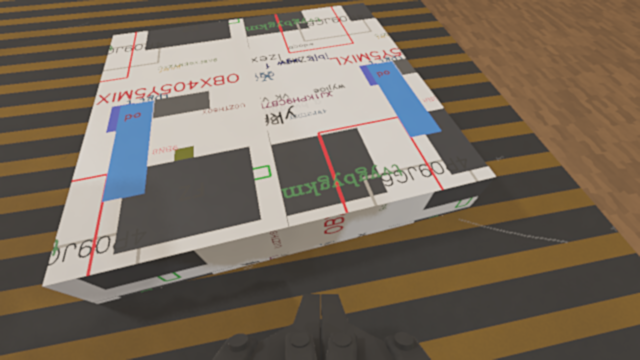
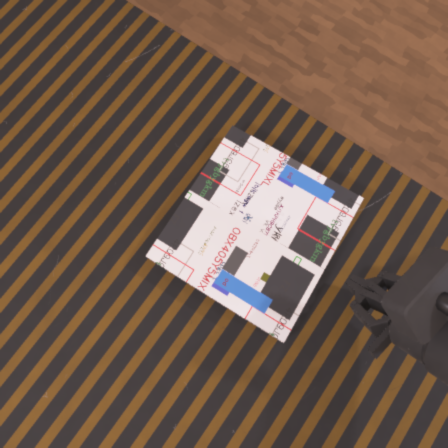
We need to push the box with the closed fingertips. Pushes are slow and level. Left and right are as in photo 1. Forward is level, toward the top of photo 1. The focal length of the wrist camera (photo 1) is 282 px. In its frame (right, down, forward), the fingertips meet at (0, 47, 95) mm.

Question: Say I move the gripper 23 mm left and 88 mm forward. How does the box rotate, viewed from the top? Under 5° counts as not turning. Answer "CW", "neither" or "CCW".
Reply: neither

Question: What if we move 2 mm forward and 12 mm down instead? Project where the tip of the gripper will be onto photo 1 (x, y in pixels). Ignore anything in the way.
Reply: (321, 316)

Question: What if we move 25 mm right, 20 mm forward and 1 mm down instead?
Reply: (385, 261)

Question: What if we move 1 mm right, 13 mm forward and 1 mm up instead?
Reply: (323, 278)

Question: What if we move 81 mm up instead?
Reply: (320, 191)

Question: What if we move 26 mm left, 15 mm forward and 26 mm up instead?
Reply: (231, 246)

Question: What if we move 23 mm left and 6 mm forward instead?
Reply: (256, 299)
